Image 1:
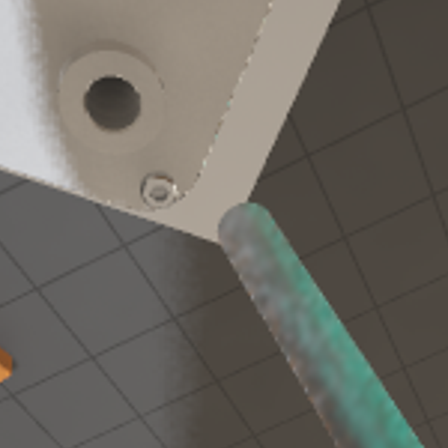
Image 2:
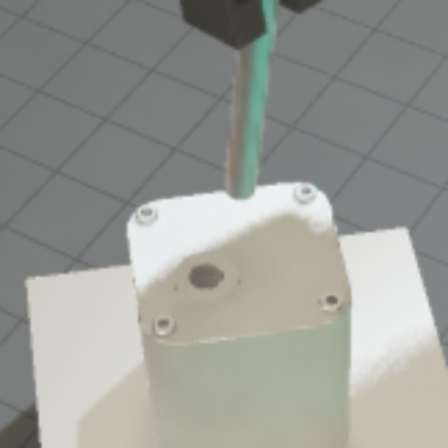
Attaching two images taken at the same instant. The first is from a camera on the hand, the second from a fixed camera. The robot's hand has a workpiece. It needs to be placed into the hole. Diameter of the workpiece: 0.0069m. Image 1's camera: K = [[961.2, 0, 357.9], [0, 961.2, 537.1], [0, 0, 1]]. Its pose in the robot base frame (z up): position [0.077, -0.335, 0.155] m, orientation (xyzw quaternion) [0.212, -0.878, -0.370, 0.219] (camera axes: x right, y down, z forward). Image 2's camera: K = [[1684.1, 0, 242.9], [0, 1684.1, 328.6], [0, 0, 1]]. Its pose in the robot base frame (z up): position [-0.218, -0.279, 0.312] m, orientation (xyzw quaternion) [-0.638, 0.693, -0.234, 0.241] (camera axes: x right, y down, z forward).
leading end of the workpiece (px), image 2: [239, 187]
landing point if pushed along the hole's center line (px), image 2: [246, 306]
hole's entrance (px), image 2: [205, 275]
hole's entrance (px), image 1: [113, 104]
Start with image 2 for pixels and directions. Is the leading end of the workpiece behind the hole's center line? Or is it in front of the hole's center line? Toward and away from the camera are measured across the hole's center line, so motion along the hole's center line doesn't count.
in front
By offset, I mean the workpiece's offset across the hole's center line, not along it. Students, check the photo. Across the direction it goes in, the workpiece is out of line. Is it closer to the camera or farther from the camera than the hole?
Closer
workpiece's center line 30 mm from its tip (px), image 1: [338, 380]
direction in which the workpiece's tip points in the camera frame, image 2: [-0.07, 0.52, 0.85]
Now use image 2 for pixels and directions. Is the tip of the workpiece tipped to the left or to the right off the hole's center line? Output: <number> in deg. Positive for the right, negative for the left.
-5
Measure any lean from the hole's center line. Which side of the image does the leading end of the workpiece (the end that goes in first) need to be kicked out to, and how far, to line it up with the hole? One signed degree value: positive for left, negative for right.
-5°
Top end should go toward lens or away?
away
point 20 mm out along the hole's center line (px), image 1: [123, 174]
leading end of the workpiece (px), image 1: [245, 229]
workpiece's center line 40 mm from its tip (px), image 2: [253, 64]
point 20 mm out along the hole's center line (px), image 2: [201, 217]
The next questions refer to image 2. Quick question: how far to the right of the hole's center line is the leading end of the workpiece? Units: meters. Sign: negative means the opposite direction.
0.0089
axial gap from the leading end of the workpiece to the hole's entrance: 0.0394 m
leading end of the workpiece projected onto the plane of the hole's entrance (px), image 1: [203, 83]
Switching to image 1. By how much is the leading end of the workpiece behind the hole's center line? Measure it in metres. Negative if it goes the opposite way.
-0.0010
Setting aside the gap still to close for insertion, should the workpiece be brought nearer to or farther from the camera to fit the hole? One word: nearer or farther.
farther
